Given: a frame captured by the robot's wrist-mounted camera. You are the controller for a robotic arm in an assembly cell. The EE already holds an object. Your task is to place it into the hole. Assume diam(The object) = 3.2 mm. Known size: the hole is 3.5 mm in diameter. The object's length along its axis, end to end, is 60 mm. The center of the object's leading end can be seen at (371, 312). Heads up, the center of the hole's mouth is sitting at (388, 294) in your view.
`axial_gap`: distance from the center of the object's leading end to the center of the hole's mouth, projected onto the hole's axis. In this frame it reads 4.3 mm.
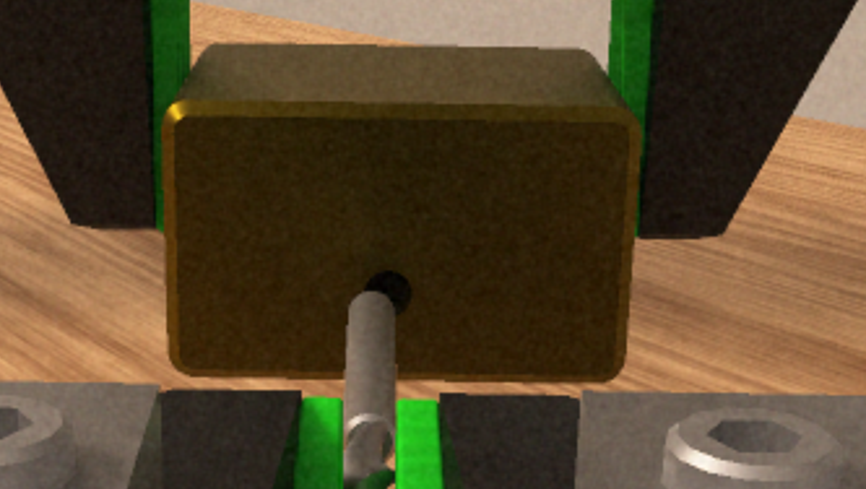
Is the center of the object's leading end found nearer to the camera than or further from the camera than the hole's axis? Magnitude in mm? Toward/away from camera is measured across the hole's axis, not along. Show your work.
Leading end at (371, 312), hole at (388, 294)
Gap along the axis ≈ 4.3 mm
Pushed straight in, it lands at (371, 295)
Its miss has a component of 1.1 px further from the camera
Scale that way ≈ 13.22 px/mm
Offset = 1.1 / 13.22 = 0.1 mm
So: 0.1 mm further

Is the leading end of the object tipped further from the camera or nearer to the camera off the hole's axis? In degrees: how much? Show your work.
If it were straight, the object would be seen about 17° from end-on
It's seen about 16° from end-on
Its tail end leans 17 - 16 = 1° nearer to the camera, so its leading end points further from the camera
So: 1 degree further
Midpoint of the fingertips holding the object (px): (369, 471)
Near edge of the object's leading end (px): (371, 289)
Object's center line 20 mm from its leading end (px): (370, 402)
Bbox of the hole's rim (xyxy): [364, 270, 412, 317]
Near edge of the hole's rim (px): (388, 270)
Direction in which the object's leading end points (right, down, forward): [0.01, -0.35, 0.94]
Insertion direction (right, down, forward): [0.01, -0.37, 0.93]
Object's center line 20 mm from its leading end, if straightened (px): (369, 408)
